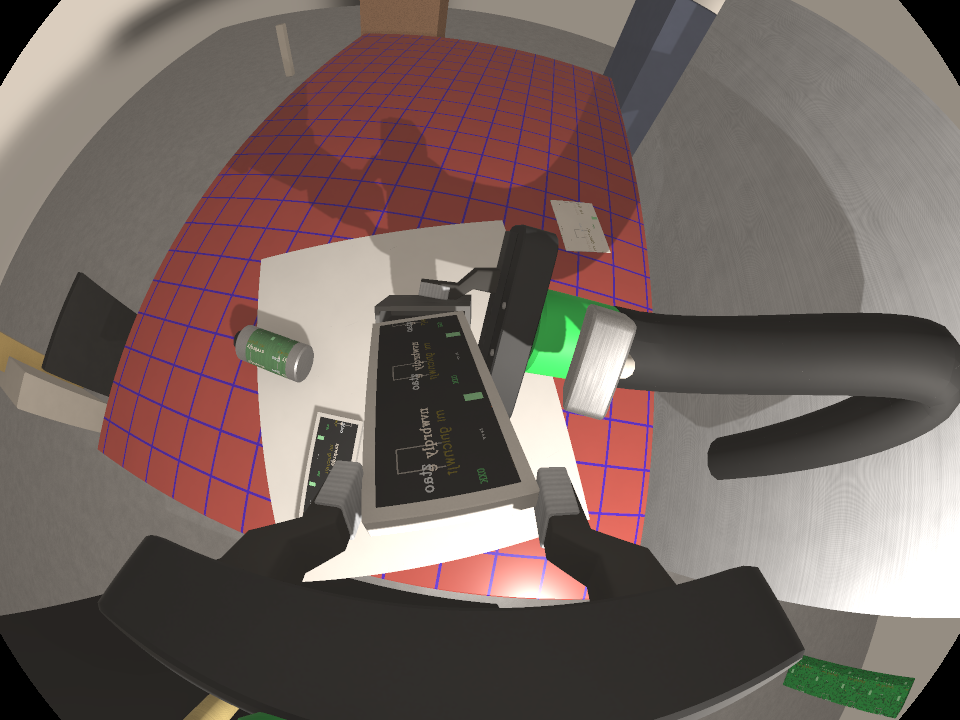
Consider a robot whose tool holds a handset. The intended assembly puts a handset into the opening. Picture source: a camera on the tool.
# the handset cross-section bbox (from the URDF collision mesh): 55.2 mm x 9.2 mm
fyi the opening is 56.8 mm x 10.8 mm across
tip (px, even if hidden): (418, 323)
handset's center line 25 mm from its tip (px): (421, 343)
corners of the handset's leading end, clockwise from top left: (373, 323), (462, 311), (462, 323), (376, 335)
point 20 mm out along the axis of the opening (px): (415, 327)
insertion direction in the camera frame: [0.00, -0.37, 0.93]
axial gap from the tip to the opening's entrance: 14.7 mm
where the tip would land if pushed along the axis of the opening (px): (422, 317)
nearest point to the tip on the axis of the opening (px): (417, 325)
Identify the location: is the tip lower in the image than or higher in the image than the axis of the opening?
higher
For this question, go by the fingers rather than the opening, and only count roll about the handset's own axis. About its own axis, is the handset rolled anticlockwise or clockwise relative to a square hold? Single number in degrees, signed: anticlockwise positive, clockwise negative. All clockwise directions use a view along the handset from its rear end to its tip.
3
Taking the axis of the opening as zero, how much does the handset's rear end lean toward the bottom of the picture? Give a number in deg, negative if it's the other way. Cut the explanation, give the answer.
11
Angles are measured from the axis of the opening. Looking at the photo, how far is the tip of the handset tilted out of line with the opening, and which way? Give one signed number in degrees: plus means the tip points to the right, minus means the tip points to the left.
-13°
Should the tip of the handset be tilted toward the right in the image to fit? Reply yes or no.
yes
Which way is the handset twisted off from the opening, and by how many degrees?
Counterclockwise, 4°
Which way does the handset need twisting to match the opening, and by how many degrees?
Clockwise, 4°
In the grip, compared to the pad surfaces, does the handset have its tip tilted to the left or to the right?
left
